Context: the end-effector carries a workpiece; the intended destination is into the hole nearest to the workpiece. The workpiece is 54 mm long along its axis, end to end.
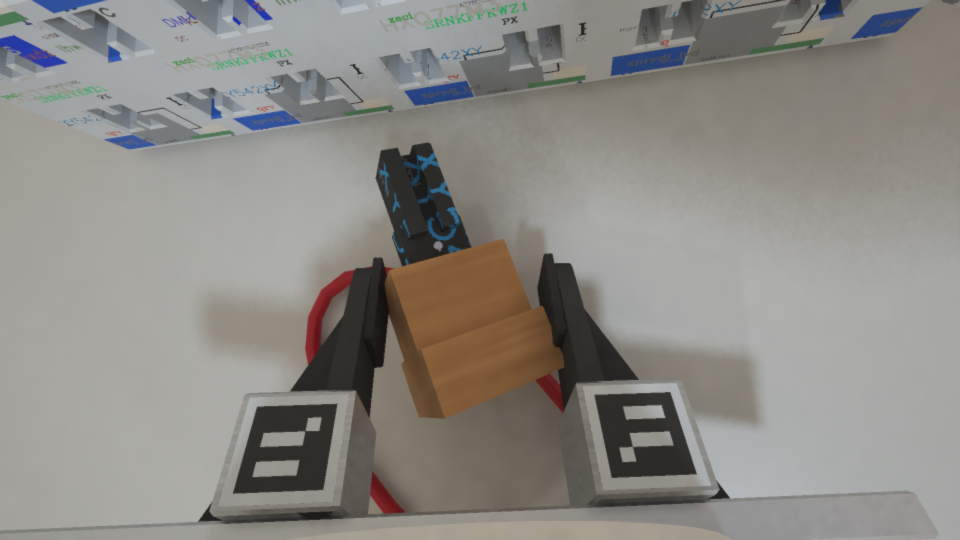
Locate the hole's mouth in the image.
(413, 69)
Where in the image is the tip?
(401, 159)
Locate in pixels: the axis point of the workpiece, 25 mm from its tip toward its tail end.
(438, 261)
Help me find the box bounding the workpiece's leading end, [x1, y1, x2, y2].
[376, 142, 427, 175]
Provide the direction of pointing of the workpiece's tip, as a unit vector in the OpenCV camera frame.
[-0.35, -0.92, 0.18]
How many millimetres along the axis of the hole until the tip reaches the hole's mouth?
23 mm
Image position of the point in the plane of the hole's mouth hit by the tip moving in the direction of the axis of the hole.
(400, 65)
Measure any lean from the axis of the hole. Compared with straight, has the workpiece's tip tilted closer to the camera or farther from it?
Farther from the camera.
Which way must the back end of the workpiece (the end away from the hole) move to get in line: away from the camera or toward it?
Away from the camera
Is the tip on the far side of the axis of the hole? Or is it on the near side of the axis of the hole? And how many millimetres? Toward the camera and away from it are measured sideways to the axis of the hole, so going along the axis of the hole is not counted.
Near side, 2 mm
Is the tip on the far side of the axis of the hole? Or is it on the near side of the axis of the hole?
Near side
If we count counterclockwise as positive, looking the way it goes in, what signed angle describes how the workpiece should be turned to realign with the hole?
32°
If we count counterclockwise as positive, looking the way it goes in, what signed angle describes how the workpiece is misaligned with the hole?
-32°
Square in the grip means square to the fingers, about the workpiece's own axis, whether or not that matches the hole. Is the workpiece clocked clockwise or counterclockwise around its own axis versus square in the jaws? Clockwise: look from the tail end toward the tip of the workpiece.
Clockwise
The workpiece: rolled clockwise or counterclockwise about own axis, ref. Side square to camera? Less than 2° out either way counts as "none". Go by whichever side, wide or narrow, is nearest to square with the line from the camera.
Clockwise
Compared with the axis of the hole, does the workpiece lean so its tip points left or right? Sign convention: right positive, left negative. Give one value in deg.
-18
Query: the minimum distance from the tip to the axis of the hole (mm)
3 mm
